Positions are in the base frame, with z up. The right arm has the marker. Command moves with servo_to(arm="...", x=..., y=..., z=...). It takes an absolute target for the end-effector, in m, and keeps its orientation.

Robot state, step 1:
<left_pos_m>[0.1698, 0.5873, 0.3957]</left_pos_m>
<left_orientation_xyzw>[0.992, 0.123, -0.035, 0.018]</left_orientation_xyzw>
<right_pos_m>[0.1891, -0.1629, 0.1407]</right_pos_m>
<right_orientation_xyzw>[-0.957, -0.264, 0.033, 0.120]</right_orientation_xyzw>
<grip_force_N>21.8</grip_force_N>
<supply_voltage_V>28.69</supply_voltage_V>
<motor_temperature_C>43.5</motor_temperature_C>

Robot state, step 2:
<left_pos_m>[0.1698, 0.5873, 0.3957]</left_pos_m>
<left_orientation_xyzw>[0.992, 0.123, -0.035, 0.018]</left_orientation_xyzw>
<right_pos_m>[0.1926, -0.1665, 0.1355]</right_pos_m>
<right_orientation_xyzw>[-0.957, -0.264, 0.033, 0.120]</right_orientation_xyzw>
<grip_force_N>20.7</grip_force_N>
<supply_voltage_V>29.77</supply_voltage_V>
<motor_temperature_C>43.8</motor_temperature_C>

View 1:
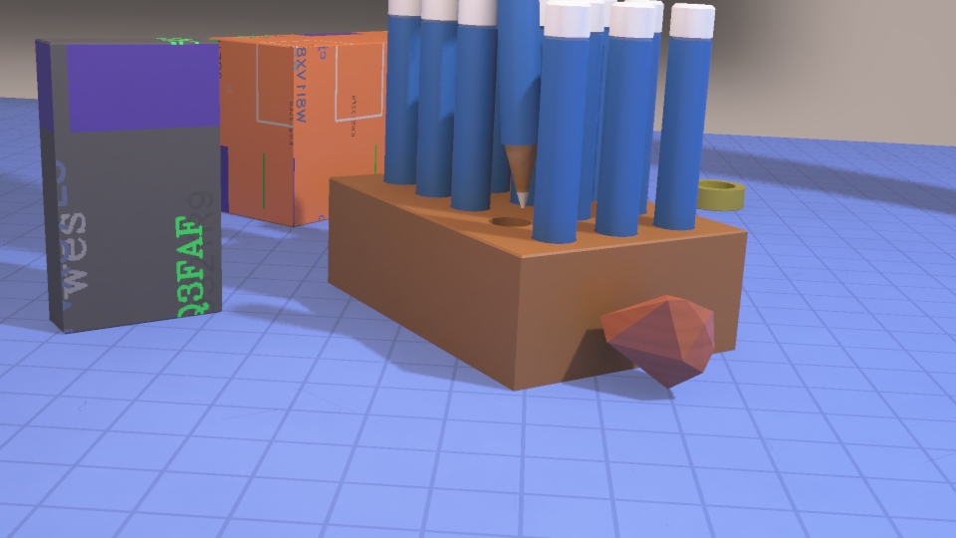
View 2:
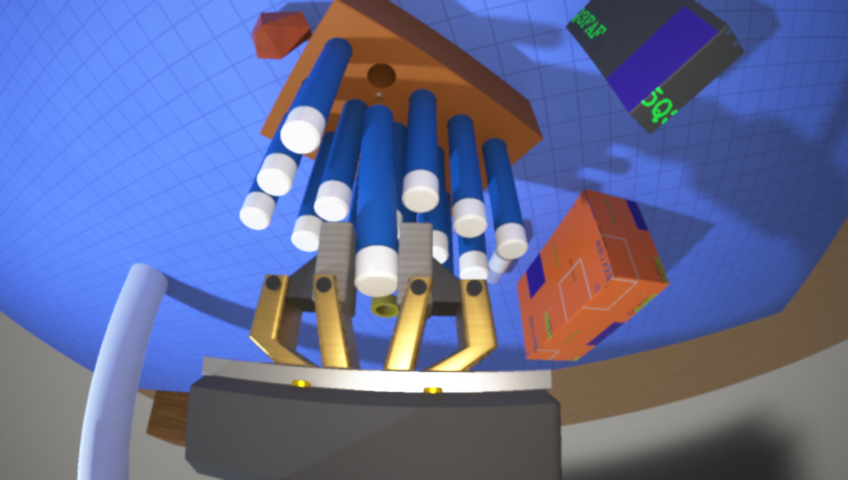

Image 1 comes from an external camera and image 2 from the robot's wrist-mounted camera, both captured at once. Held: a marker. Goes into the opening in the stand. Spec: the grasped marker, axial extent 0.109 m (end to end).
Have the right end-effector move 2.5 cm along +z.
servo_to(arm="right", x=0.1926, y=-0.1665, z=0.1605)
